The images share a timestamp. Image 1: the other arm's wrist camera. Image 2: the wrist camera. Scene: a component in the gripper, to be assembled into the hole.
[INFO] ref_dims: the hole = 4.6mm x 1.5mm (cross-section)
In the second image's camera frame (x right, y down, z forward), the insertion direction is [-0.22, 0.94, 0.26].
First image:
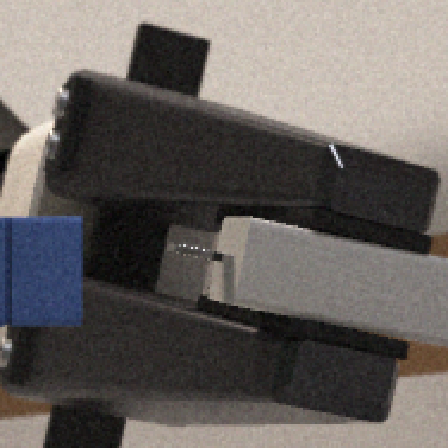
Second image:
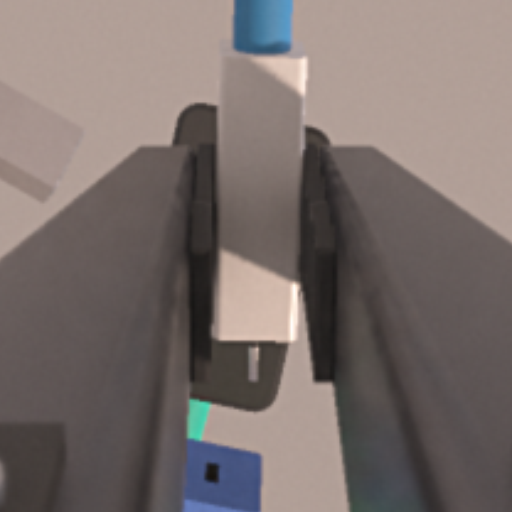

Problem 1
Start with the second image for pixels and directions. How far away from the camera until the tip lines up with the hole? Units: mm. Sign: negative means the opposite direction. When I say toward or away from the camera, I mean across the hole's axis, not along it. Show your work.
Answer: The second image: tip at [252, 374], hole at [212, 472]
The first image: tip at [171, 247], hole at [71, 269]
Let g be the gap along the axis, d the offset away from the second image's camera, and s the offset to the right in the second image
s ≈ 1.9 mm
In the second image it looks 12.0 mm out along the axis: 0.89 g + 0.46 d = 12.0
In the first image it looks 10.6 mm out along the axis: 0.99 g + 0.16 d - 0.01 s = 10.6
Solving: g = 9.5 mm, d = 7.8 mm
=> -7.8
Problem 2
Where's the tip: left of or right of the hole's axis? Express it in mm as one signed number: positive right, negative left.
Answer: 1.9
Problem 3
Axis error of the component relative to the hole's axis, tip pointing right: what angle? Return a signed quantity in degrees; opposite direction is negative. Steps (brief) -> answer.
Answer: Tip at [252, 374]
30 mm back along its center line: [259, 126]
If it were straight, that would be at [312, 133]
The difference has a component of 53.0 px left
At about 8.96 px/mm, that's 53.0 / 8.96 = 5.9 mm
Its back end leans asin(5.9 / 30) = 11° that way, so its tip points right
=> 11
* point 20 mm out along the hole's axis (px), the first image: [244, 268]
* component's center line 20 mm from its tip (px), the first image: [345, 282]
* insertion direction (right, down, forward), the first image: [-0.97, 0.00, -0.24]
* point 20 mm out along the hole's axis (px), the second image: [251, 312]
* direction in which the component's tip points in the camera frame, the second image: [-0.02, 0.97, 0.25]
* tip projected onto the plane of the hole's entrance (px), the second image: [235, 446]
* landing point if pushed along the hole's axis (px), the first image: [83, 247]
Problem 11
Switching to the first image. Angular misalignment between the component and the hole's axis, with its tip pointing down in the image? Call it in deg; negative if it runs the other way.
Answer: -11
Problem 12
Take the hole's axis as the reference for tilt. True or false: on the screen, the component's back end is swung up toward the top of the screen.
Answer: False
